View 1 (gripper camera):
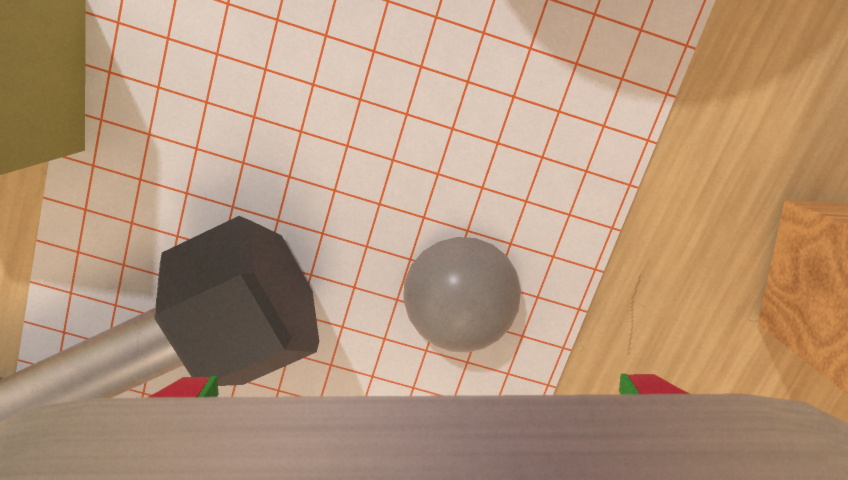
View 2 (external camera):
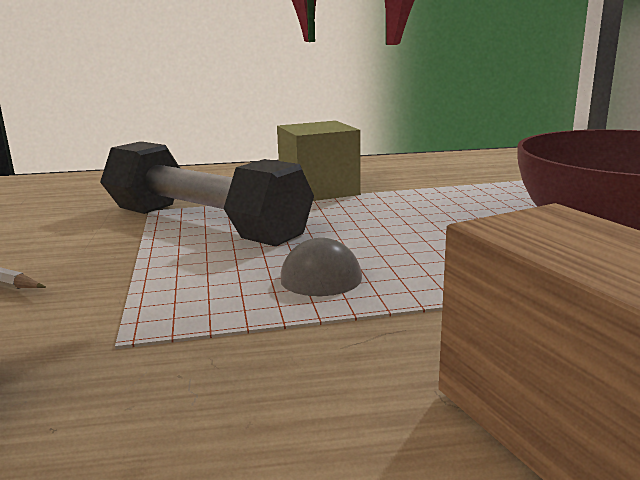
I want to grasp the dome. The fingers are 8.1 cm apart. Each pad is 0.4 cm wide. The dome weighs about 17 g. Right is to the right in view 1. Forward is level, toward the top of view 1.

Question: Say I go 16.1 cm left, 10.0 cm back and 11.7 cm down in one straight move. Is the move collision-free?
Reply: No.
